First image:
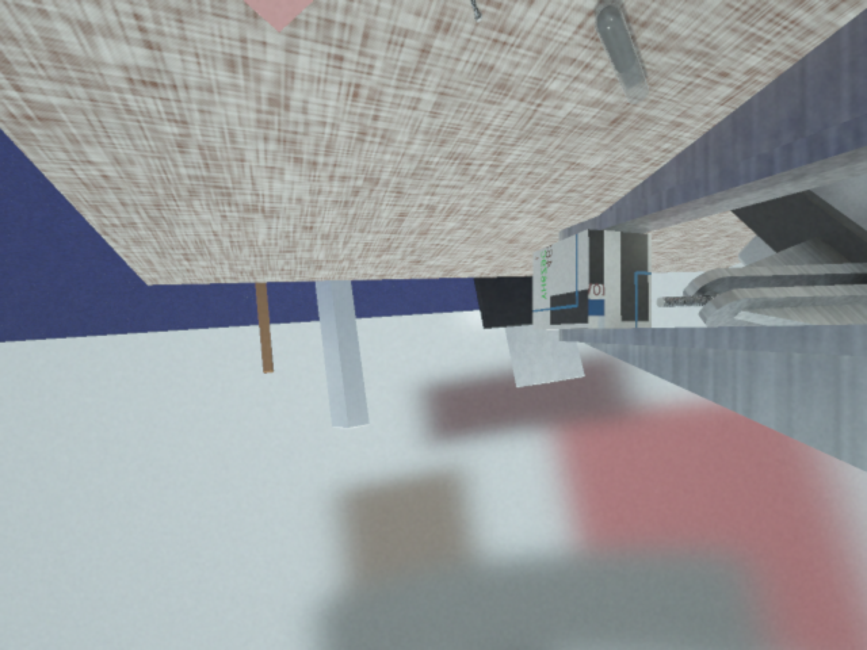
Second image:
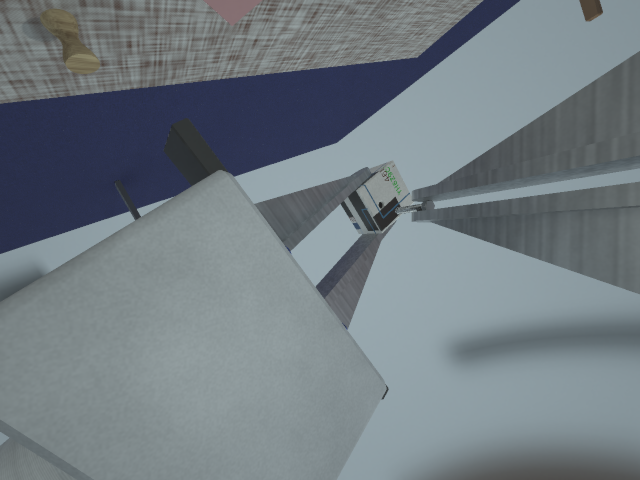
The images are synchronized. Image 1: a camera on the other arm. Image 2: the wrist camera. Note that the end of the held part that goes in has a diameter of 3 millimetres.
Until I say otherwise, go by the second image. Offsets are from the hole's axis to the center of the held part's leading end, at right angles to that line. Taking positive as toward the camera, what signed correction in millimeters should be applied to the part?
+1 mm
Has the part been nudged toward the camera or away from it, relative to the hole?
Away from it
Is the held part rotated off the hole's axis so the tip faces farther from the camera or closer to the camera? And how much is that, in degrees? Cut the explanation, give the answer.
4° farther
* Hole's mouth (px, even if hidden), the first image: [631, 288]
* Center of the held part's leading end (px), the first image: [660, 302]
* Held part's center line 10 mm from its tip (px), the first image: [690, 301]
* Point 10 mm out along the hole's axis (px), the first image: [661, 289]
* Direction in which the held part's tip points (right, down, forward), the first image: [-0.98, 0.05, -0.20]
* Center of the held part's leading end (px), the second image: [397, 210]
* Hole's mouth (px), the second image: [381, 204]
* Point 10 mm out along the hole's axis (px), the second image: [397, 202]
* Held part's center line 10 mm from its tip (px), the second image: [414, 208]
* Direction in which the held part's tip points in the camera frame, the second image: [-0.41, -0.02, 0.91]
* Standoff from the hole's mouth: 9 mm
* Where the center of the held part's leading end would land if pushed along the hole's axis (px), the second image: [384, 212]
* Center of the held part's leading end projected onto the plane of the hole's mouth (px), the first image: [633, 301]
